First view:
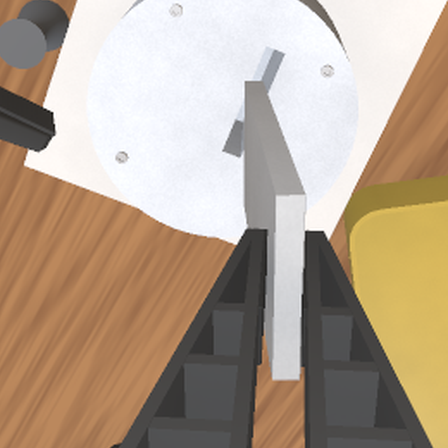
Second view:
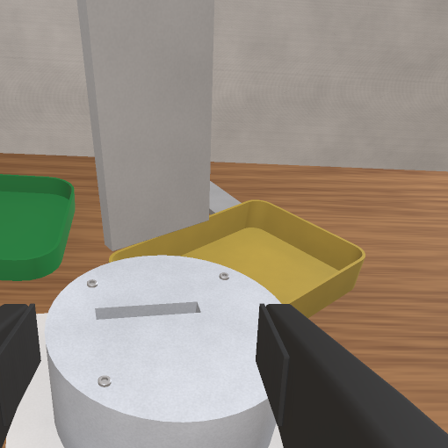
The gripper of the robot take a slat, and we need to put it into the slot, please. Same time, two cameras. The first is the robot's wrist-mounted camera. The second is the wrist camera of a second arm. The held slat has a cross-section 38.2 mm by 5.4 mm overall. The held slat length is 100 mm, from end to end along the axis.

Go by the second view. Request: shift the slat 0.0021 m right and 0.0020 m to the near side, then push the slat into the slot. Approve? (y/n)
No. That move goes the wrong way. Tilt the slat's rear end 5.3° right, pivoting on its tip. Turn it 21.5° clockwise, as seen from its rear end. Shift the slat 0.0021 m left and 0.0020 m to the near side. Then guide it straight in.
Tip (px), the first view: (253, 143)
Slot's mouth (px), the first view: (252, 103)
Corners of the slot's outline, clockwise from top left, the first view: (266, 46), (285, 53), (240, 158), (222, 151)
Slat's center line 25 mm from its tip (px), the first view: (259, 169)
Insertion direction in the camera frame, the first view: [0.04, -0.37, 0.93]
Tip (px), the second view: (158, 232)
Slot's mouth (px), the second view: (148, 310)
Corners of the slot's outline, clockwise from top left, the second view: (94, 308), (197, 301), (201, 312), (96, 319)
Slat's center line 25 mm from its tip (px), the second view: (155, 160)
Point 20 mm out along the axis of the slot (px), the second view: (150, 266)
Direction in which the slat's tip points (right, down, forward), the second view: [0.02, 0.80, 0.59]
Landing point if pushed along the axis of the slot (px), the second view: (153, 307)
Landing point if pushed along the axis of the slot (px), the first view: (254, 111)
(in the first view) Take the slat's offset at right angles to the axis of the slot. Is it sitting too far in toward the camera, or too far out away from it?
Too far out away from it
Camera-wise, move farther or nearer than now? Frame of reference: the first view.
Nearer
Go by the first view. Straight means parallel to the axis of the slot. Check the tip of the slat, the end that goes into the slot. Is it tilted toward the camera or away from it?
Away from it
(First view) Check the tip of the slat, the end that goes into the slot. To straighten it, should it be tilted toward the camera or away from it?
Toward the camera
